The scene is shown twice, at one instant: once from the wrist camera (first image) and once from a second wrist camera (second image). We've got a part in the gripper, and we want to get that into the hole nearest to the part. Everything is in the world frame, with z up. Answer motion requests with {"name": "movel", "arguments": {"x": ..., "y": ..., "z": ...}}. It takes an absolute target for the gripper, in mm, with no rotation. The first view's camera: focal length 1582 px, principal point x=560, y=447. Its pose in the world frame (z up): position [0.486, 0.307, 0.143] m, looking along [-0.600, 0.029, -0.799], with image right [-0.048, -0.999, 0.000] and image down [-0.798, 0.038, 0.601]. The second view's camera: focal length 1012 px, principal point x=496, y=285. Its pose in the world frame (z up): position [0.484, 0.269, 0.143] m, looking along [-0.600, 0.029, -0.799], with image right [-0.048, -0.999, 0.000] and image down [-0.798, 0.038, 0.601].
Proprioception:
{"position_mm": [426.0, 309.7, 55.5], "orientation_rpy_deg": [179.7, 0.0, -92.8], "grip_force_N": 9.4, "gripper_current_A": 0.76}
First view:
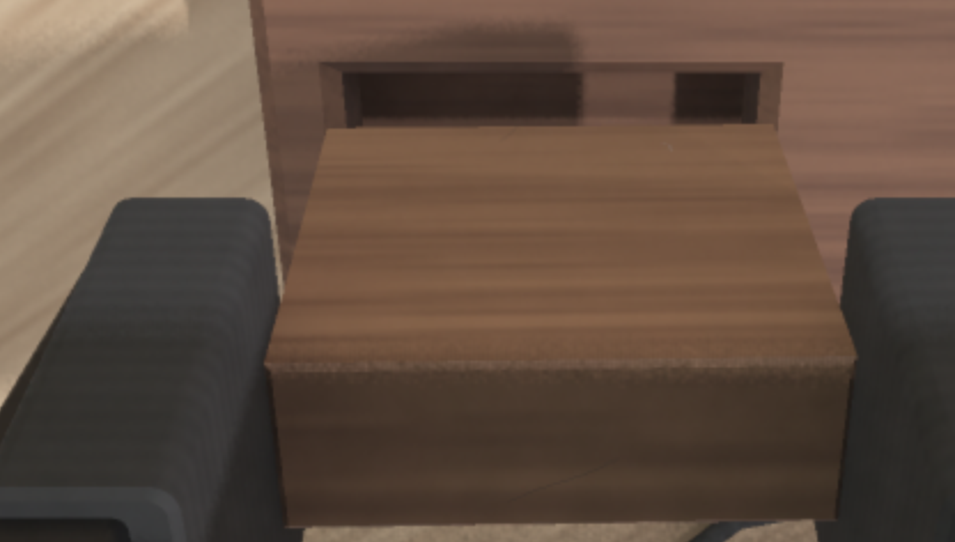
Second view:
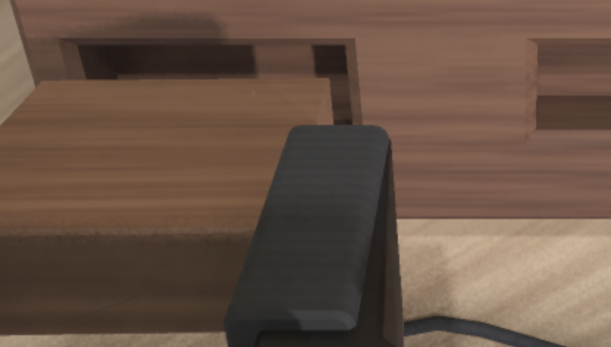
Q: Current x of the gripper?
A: 426.0 mm

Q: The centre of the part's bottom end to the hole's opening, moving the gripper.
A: {"name": "movel", "arguments": {"x": 424.4, "y": 309.8, "z": 44.0}}

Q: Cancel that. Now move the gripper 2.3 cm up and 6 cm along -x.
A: {"name": "movel", "arguments": {"x": 366.0, "y": 309.7, "z": 78.5}}
